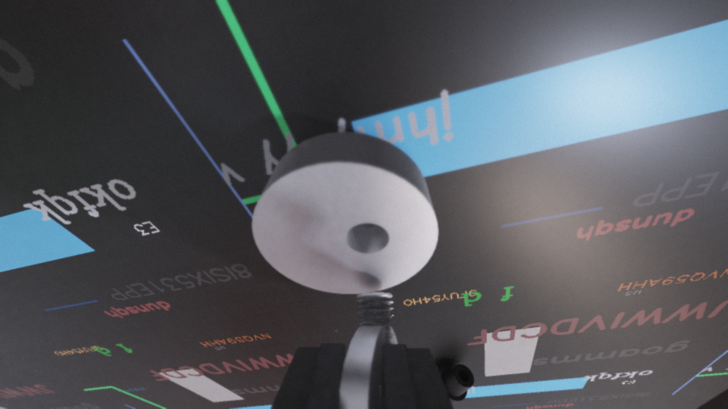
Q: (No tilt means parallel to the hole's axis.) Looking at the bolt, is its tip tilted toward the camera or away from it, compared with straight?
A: toward
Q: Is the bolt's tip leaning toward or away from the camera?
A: It's leaning toward the camera.
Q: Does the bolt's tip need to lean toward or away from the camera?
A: It needs to lean away from the camera.
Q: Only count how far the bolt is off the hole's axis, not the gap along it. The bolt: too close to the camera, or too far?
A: Too far
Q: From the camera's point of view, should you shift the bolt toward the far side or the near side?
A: The near side
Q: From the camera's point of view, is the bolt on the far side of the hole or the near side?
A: The far side
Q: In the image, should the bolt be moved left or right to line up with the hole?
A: Left
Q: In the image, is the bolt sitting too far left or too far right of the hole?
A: Right
